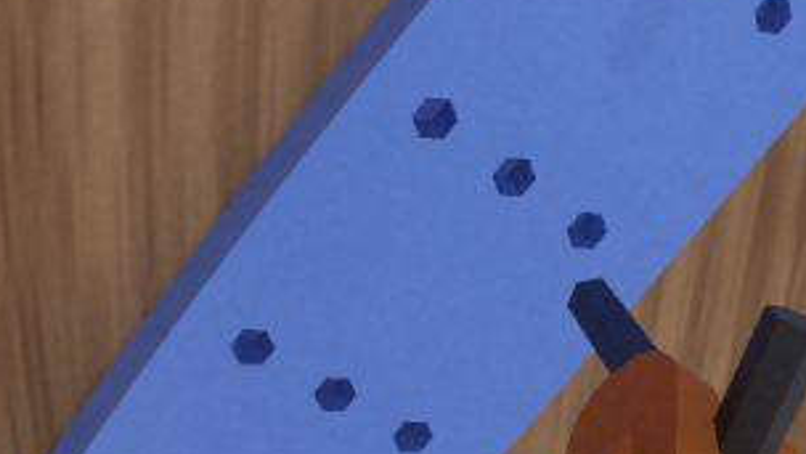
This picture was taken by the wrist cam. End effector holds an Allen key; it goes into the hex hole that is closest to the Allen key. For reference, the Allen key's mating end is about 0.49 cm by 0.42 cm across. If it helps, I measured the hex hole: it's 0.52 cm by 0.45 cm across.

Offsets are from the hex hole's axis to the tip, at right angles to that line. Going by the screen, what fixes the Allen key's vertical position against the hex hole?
Bring it higher
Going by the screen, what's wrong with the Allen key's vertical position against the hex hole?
It's low
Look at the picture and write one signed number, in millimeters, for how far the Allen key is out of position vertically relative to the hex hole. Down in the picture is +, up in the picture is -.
+2.8 mm
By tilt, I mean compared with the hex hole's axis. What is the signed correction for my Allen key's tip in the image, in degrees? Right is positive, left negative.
-5°
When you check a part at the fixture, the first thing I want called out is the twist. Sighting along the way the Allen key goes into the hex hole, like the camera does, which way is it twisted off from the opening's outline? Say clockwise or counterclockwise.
counterclockwise
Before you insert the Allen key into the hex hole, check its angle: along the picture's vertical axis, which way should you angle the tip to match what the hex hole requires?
Up
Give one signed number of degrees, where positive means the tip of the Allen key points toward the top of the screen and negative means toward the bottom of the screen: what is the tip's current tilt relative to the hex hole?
-9
